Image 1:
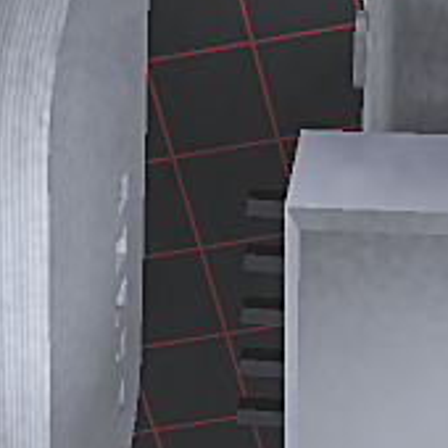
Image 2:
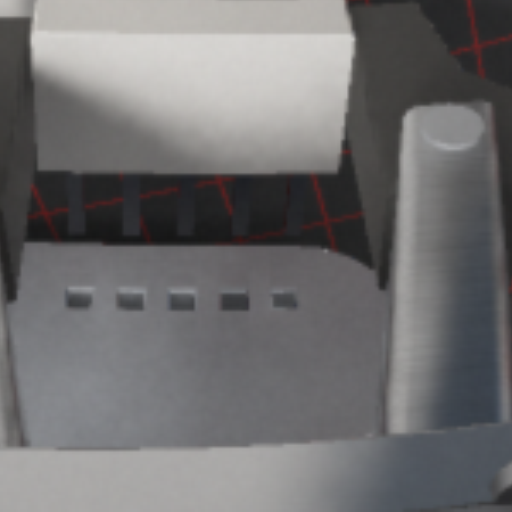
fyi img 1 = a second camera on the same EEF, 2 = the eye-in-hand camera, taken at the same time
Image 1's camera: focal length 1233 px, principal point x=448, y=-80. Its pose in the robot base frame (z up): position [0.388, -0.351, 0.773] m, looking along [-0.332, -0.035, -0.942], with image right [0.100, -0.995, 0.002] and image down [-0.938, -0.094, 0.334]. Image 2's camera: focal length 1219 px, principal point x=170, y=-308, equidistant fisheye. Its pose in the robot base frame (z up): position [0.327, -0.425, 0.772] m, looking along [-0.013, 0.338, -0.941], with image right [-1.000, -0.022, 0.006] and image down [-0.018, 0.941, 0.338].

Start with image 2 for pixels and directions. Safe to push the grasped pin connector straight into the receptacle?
Yes. It's lined up and straight, so guide it straight in.
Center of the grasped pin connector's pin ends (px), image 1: x=243, y=309
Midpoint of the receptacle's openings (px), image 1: x=121, y=301
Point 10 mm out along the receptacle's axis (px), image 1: x=244, y=311
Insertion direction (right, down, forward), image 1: [-0.99, -0.09, -0.04]
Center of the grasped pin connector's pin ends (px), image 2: x=185, y=230
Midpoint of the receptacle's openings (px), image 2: x=182, y=299
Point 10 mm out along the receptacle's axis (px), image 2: x=185, y=231
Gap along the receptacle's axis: 10 mm
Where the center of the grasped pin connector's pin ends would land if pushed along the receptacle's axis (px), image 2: x=182, y=297
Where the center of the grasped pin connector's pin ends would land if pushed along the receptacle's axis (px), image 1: x=122, y=299
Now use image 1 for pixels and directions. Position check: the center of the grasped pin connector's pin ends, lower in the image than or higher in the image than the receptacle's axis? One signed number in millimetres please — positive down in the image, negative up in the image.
0
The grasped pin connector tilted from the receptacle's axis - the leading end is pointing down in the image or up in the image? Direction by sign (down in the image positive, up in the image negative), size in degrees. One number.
0
